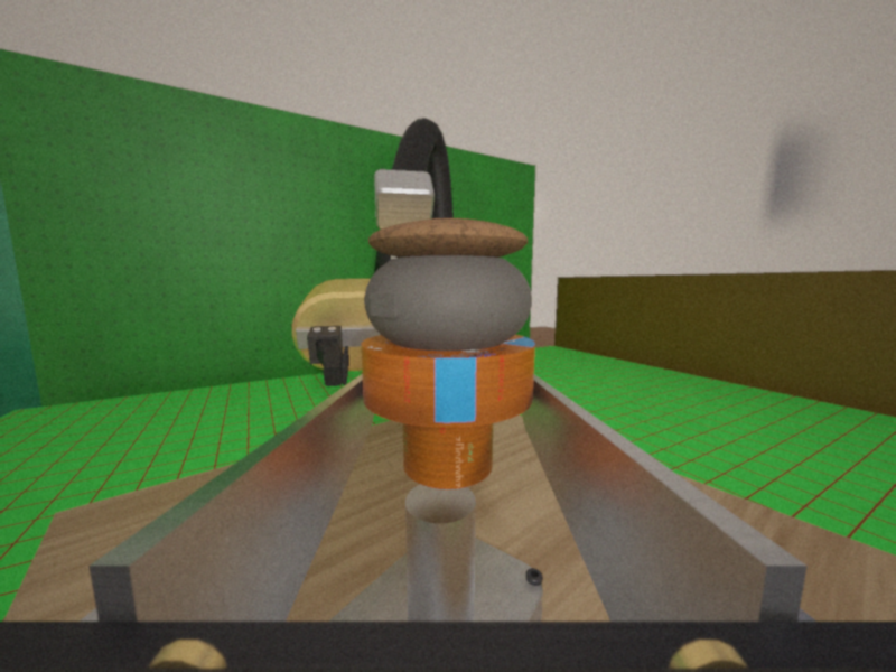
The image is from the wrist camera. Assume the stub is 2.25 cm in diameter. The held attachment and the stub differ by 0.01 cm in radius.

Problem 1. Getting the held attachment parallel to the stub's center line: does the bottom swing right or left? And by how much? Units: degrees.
0.0°
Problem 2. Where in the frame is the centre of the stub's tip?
(440, 499)
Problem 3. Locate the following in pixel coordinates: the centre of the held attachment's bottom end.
(448, 464)
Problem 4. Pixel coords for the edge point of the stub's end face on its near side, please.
(440, 523)
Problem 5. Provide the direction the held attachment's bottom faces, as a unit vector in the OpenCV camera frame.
[0.00, 0.99, 0.15]
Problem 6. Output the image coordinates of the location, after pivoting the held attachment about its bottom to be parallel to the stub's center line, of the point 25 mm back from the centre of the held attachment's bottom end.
(448, 388)
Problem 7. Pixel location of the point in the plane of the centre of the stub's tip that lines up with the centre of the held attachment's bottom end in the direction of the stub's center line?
(448, 499)
